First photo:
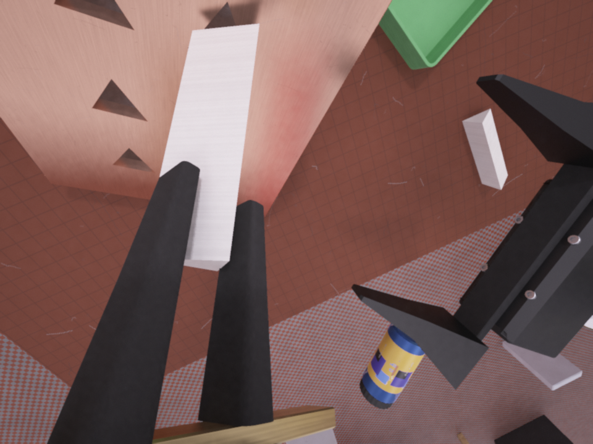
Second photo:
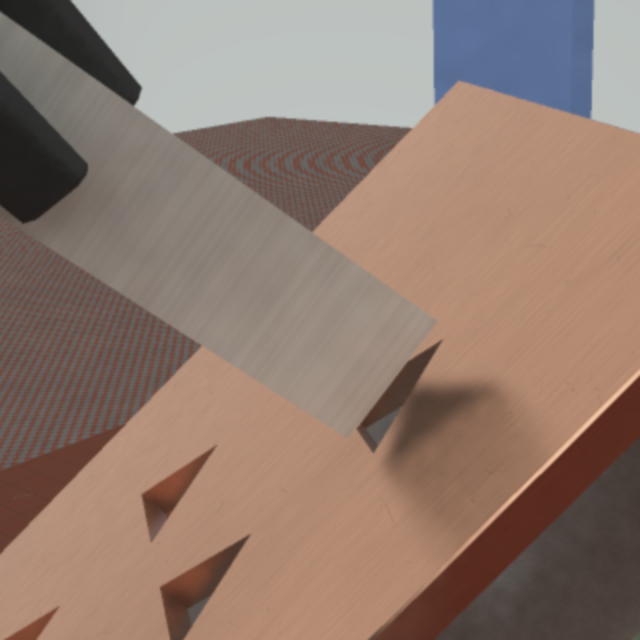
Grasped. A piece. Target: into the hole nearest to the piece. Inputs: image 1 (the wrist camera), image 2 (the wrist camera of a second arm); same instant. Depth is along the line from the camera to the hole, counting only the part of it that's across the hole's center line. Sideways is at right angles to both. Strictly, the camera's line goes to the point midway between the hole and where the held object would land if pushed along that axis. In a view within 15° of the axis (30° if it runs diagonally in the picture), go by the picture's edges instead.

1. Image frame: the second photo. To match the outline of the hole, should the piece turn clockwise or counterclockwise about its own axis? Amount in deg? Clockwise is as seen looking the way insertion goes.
32° counterclockwise

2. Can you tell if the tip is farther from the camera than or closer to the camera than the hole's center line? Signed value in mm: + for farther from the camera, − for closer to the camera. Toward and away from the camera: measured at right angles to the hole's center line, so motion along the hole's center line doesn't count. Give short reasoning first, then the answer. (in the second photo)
The second photo: tip at (382, 366), hole at (384, 398)
The first photo: tip at (232, 45), hole at (222, 41)
Let g be the gap along the axis, d the offset away from the second photo's camera, and s the offset downward in the second photo
s ≈ -3.9 mm
In the second photo it looks 4.2 mm out along the axis: 0.91 g + 0.41 d = 4.2
In the first photo it looks 3.9 mm across the axis (right is positive): -0.99 d + 0.11 s = 3.9
Solving: g = 6.6 mm, d = -4.4 mm
Final answer: -4.4

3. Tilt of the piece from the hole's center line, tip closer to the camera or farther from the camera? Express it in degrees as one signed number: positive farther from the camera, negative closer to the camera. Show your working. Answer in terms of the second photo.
If it were straight, the piece would be seen about 67° from end-on
It's seen about 67° from end-on
Its tail end leans 67 - 67 = 0°
Final answer: 0

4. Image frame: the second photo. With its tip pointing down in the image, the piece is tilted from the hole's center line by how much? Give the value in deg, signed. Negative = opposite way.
-9

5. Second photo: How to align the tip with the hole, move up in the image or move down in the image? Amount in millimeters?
3.9 mm down

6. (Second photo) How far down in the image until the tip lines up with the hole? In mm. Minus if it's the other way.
3.9

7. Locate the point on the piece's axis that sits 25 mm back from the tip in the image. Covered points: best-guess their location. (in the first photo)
(224, 96)

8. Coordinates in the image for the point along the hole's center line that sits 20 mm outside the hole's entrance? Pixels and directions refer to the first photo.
(216, 73)

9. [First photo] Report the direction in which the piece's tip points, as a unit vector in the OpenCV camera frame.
[0.05, -0.95, 0.30]

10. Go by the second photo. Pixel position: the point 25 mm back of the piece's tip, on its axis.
(272, 292)

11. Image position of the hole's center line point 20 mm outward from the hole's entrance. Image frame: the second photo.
(310, 328)

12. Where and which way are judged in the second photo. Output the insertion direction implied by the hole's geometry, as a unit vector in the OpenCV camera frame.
[0.68, 0.63, 0.37]

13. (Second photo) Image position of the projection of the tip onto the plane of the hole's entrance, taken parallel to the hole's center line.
(406, 389)

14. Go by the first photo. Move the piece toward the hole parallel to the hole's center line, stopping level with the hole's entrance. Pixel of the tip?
(234, 35)
